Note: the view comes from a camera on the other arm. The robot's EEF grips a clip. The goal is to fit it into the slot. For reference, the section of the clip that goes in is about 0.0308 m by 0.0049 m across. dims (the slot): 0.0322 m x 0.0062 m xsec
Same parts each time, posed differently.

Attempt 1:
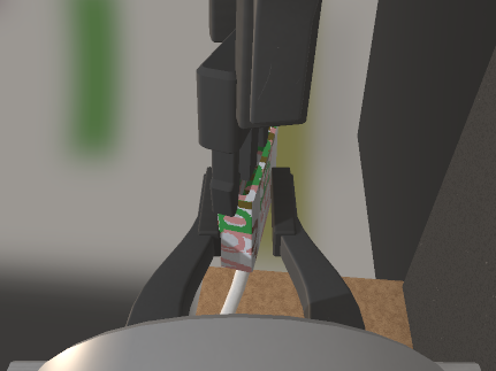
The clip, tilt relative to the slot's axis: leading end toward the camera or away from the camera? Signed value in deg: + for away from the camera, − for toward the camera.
-1

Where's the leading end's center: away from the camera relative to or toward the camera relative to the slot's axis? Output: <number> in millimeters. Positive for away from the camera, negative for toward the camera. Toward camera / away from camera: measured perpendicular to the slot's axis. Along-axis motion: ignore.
-17

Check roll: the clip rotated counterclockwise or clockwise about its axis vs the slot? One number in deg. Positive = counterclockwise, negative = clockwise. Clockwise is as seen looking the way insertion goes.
-3
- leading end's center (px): [243, 172]
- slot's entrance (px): [251, 154]
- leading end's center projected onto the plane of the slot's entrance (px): [243, 199]
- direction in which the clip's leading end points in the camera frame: [-0.04, 0.86, 0.51]
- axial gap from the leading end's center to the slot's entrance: 9 mm

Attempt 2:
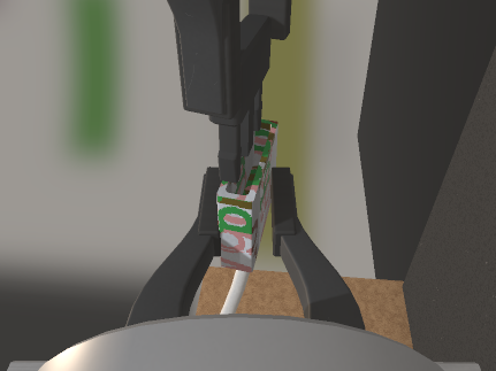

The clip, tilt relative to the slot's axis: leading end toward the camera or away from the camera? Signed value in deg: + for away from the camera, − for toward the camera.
-3

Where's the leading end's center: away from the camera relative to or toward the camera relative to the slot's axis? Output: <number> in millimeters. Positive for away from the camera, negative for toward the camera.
0

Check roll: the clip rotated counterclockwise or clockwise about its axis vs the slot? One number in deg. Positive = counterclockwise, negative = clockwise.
0
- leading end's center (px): [242, 150]
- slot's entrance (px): [251, 154]
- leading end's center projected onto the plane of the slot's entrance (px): [242, 153]
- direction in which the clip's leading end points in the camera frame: [-0.02, 0.88, 0.48]
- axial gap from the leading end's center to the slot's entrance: 1 mm

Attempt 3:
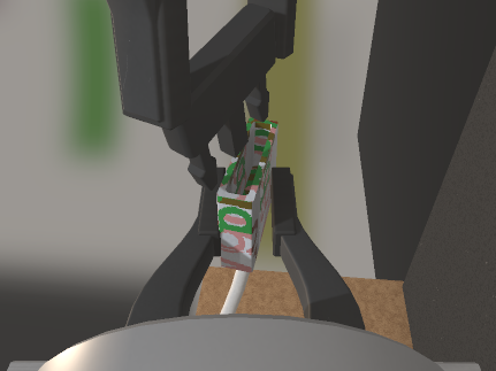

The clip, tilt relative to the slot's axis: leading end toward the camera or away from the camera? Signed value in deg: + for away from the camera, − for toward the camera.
+16

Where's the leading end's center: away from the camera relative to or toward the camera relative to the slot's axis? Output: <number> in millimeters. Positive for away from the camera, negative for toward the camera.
-4

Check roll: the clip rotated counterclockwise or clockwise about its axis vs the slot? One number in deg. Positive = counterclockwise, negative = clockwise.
-20
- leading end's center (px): [234, 147]
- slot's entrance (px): [251, 154]
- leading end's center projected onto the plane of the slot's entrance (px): [235, 164]
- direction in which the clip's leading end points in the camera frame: [0.06, 0.67, 0.74]
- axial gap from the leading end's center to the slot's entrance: 6 mm

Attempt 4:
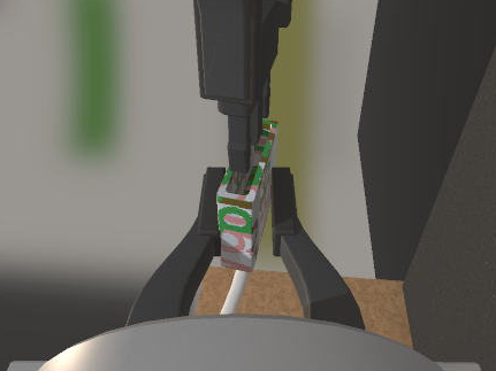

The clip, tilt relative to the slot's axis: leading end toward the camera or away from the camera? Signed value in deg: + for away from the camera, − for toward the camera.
0

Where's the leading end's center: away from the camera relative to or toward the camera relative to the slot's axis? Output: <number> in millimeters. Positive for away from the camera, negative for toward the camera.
0

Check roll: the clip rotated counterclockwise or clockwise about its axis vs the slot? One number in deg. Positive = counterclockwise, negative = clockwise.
0
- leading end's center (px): [251, 139]
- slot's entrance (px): [251, 154]
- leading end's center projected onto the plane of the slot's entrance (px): [251, 154]
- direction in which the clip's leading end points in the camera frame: [-0.01, 0.85, 0.52]
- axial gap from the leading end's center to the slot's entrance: 5 mm

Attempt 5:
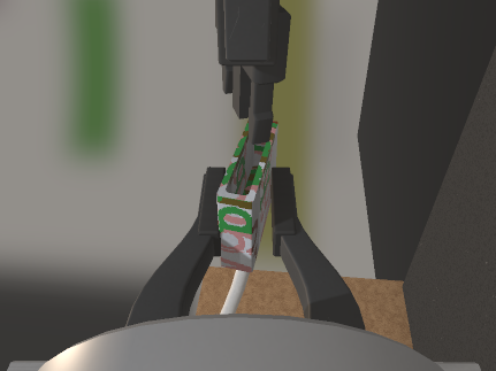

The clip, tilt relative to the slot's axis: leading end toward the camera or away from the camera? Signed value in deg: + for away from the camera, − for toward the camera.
+1

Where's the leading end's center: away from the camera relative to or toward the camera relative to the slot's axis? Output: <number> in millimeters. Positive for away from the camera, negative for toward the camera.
+3

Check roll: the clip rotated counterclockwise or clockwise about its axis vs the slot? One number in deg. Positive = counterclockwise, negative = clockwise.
+32
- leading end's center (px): [244, 112]
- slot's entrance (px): [251, 154]
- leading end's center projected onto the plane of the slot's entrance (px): [244, 146]
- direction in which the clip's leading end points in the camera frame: [-0.04, 0.85, 0.53]
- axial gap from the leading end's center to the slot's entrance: 12 mm

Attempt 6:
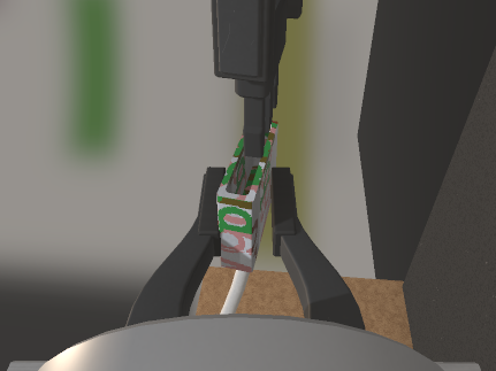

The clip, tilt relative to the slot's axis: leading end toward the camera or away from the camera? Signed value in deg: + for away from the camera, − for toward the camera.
-2

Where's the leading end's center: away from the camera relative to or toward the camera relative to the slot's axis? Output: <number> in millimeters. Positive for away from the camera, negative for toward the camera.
+3

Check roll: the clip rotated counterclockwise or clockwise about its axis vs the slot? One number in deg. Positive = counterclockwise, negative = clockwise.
+2
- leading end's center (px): [262, 127]
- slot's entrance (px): [251, 154]
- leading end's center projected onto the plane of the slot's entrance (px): [261, 146]
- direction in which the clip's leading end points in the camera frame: [-0.01, 0.87, 0.49]
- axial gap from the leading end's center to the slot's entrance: 7 mm

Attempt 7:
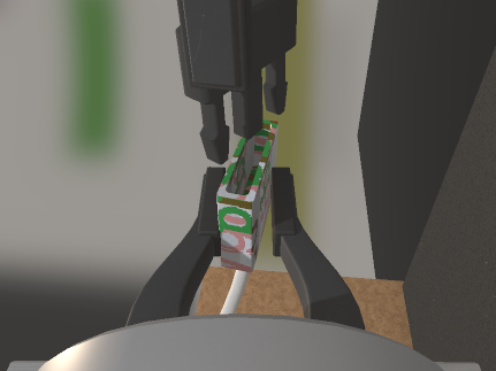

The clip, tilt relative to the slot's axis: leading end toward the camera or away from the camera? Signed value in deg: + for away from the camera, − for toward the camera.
+1

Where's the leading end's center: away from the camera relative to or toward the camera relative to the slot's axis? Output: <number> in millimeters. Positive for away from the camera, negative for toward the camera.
-4

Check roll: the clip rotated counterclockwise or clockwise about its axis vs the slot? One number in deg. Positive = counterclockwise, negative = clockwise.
-24
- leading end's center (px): [248, 132]
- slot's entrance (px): [251, 154]
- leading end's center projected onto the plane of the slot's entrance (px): [248, 164]
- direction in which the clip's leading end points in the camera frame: [0.03, 0.84, 0.54]
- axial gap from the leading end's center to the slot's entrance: 11 mm

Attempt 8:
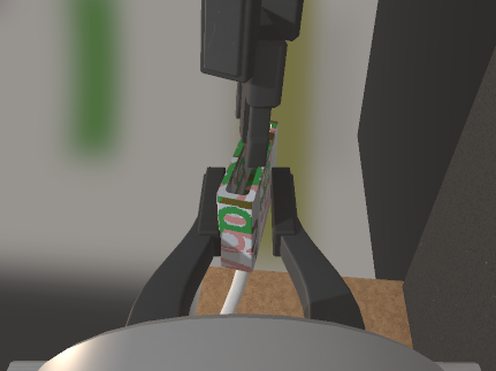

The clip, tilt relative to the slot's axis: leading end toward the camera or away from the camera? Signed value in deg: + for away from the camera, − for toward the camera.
-5

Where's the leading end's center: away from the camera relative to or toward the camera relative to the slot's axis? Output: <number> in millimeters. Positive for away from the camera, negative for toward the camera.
+3

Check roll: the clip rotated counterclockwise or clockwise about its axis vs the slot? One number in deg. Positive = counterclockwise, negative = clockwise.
+22
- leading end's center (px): [248, 137]
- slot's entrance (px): [251, 154]
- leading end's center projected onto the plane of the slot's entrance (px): [248, 147]
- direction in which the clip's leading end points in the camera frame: [-0.07, 0.89, 0.45]
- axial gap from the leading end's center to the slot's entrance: 4 mm
